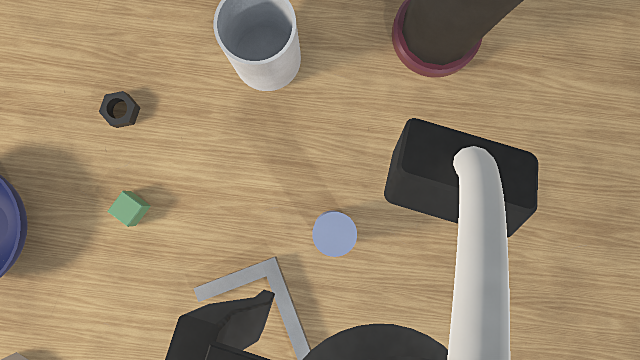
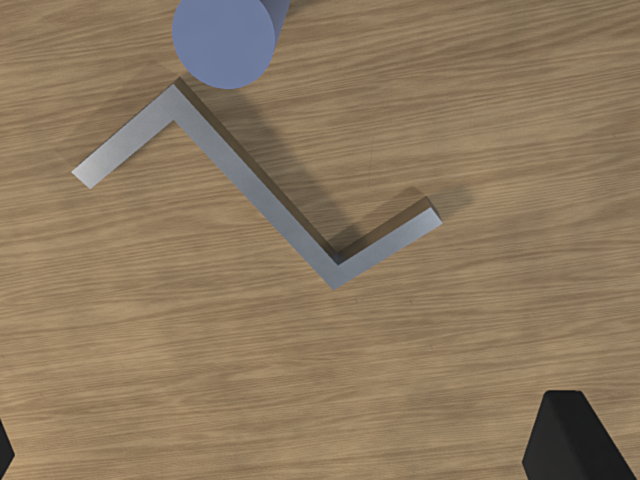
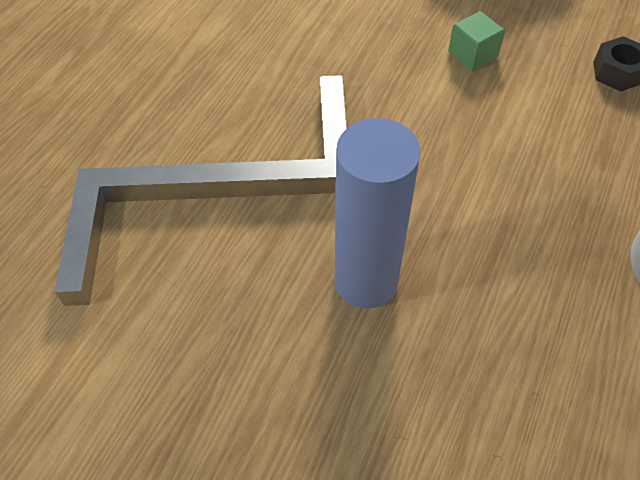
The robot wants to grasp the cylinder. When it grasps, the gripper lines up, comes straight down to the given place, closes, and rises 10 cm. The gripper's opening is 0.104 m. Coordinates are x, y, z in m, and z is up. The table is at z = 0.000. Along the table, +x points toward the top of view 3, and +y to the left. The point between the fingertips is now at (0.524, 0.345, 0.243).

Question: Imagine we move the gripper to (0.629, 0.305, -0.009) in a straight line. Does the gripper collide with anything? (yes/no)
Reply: yes
